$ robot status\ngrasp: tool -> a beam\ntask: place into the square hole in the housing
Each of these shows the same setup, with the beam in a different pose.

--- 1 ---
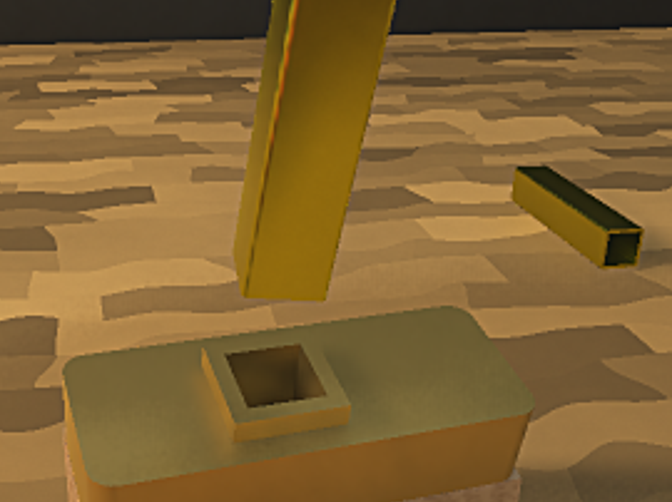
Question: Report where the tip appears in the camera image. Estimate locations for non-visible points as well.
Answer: [278, 274]

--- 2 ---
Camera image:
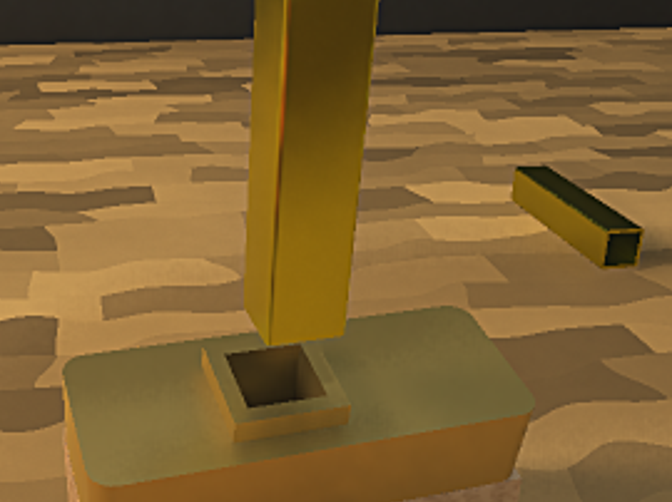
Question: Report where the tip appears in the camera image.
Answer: [293, 319]

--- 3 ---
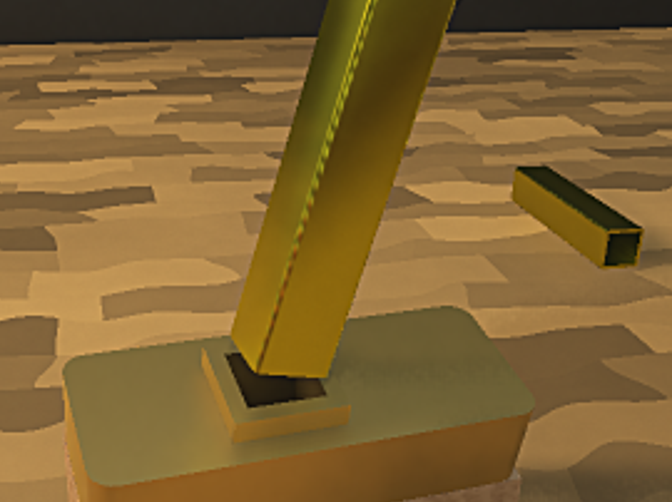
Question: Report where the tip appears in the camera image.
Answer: [277, 355]

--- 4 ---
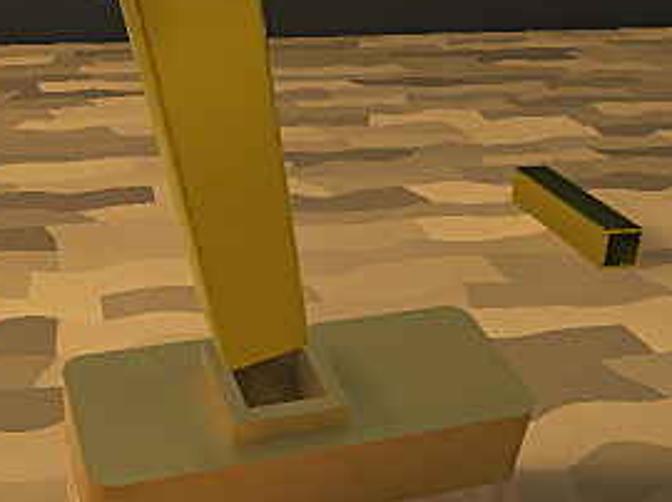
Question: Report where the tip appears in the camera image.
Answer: [255, 325]

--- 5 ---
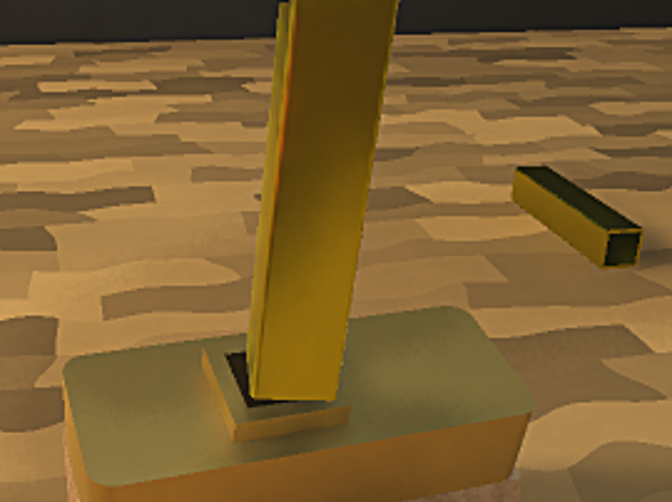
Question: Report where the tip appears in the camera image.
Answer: [290, 374]

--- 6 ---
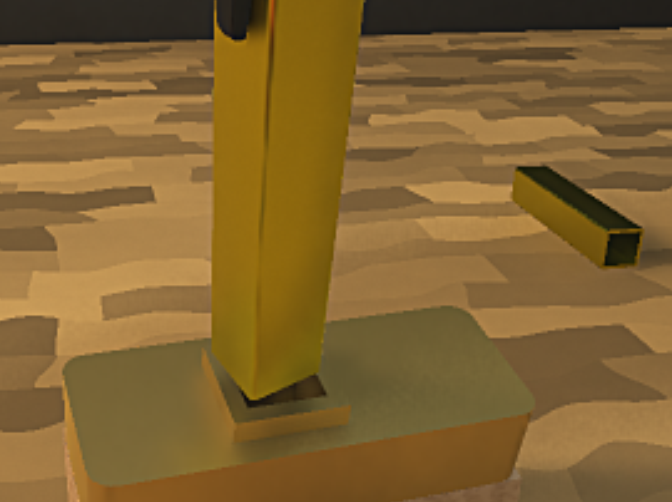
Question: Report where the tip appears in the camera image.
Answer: [265, 359]
